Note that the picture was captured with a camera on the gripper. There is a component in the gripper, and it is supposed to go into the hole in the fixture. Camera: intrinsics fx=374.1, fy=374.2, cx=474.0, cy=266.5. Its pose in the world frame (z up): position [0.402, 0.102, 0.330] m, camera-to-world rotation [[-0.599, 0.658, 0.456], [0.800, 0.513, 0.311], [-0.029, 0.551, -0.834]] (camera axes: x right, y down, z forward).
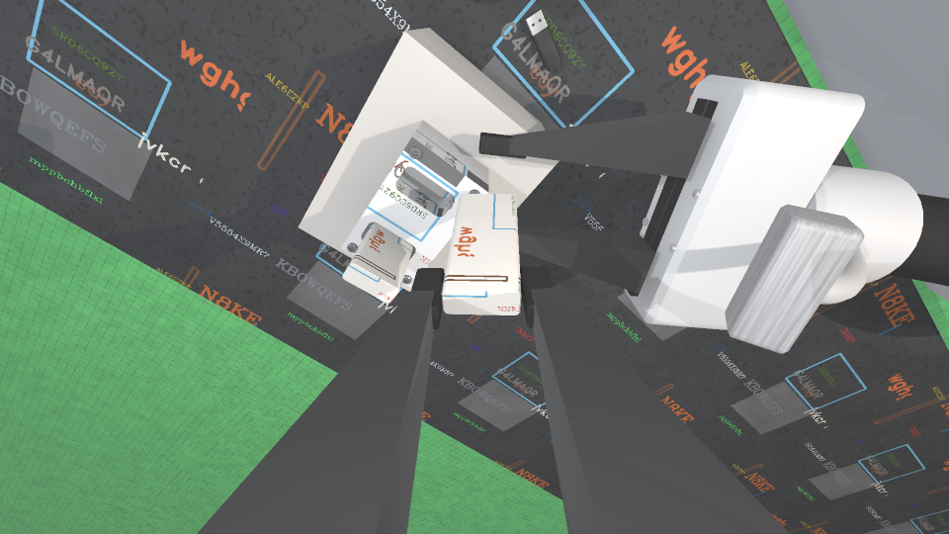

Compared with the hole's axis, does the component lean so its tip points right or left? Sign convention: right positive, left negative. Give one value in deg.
0
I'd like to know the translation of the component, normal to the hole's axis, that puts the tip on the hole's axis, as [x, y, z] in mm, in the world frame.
[22.9, -25.0, 0.0]
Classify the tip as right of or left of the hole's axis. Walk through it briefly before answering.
Tip at (487, 204), hole at (425, 192)
Gap along the axis ≈ 21.6 mm
Pushed straight in, it lands at (487, 187)
Its miss has a component of 60.2 px right
Scale that way ≈ 1.86 px/mm
Offset = 60.2 / 1.86 = 32.4 mm
Final answer: Right
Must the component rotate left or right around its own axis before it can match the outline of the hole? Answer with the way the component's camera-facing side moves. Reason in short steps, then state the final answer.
Across its tip, its midline runs from (460, 204) to (515, 204)
Matched to the hole, that would run from (465, 188) to (508, 218)
So it's rolled about 38° left
Final answer: Right
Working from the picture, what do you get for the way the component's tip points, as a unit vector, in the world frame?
[-0.11, -0.04, -0.99]
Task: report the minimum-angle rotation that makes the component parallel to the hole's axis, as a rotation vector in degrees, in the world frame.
[2, -6, 0]
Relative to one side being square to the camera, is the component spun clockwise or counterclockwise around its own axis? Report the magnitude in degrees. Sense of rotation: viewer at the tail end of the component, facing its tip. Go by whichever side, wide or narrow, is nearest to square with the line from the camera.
4 degrees counterclockwise
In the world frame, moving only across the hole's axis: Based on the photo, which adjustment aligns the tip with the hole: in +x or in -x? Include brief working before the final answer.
Move right ≈ -32.4 mm, along [-0.43, 0.90, 0.00]
Move away from the camera ≈ 9.9 mm, along [0.90, 0.43, 0.00]
x: -32.4 × -0.43 + 9.9 × 0.9 = 22.8 mm
Final answer: +x
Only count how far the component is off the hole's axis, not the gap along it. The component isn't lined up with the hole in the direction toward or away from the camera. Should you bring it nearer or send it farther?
Farther
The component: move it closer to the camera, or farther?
Farther
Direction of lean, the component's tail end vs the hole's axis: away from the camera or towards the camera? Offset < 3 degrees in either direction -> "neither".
Away
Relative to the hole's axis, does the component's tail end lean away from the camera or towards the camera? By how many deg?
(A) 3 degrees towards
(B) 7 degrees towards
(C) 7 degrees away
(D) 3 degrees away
C
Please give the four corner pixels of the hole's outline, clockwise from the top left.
(408, 163), (457, 198), (441, 219), (392, 187)
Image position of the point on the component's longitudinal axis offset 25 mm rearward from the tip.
(485, 233)
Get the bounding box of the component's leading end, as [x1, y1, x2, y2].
[459, 194, 515, 214]
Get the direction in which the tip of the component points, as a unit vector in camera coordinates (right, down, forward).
[0.06, -0.64, 0.77]
